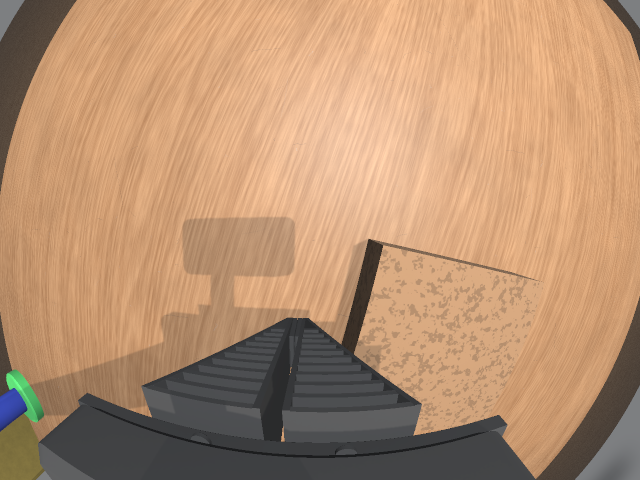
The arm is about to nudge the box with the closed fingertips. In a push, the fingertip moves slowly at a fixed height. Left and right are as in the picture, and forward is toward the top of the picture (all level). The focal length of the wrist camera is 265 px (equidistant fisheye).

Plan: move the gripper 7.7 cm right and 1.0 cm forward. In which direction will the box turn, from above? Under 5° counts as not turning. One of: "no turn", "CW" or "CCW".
CW

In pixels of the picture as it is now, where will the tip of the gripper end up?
[431, 311]

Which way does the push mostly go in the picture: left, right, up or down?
right

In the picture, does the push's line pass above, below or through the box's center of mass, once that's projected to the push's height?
Above it
